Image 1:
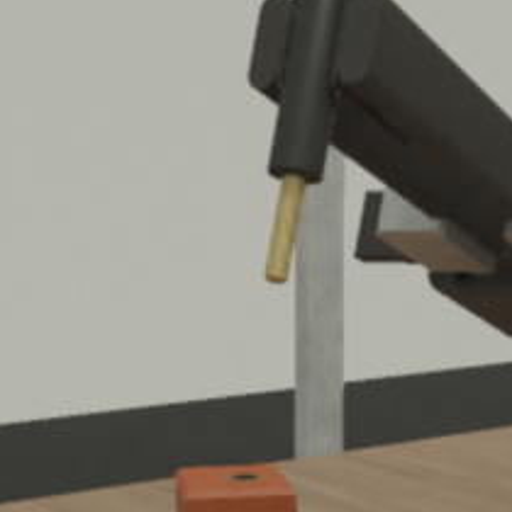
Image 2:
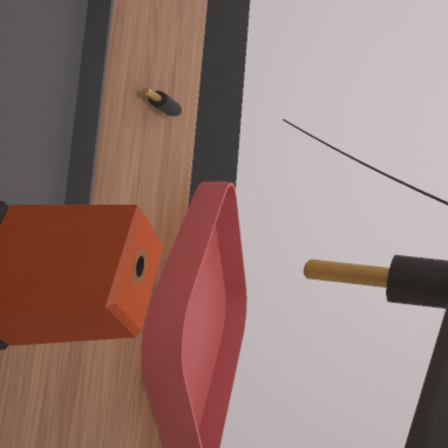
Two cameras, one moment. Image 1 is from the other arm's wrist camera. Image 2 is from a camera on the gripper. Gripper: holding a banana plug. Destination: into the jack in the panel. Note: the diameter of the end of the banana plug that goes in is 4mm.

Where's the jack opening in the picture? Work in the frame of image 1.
[244, 477]
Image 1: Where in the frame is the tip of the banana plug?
[275, 282]
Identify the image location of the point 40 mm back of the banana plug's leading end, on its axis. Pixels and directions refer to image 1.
[318, 45]
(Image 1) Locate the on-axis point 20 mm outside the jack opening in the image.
[242, 359]
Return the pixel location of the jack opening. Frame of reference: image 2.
[140, 266]
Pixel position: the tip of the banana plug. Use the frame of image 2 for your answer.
[306, 268]
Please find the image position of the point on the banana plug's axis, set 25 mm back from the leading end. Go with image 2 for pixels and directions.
[426, 281]
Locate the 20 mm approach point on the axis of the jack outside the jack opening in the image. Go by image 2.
[248, 262]
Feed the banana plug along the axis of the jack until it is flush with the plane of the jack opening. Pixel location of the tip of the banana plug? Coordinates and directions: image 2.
[124, 275]
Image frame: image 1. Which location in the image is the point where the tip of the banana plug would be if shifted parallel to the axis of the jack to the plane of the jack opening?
[276, 470]
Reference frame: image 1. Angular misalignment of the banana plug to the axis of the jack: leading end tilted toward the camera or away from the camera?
Toward
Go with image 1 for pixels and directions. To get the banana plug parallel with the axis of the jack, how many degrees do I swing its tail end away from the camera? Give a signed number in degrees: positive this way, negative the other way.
-16
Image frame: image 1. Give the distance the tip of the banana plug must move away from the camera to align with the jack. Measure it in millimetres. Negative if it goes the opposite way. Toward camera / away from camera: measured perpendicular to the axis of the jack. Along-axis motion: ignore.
-5
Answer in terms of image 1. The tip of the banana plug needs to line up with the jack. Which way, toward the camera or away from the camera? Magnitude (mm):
Toward, 5 mm
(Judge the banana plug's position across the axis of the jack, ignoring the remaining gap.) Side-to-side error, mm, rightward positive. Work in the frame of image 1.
6 mm
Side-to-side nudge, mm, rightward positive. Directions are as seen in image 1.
-6 mm
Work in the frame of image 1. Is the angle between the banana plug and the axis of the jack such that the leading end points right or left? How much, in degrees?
Left, 11°
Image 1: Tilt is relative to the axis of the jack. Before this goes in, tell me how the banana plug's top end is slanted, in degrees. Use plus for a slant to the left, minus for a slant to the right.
-11°
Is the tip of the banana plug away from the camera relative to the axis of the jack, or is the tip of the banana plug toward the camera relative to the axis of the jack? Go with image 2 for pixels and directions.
Toward
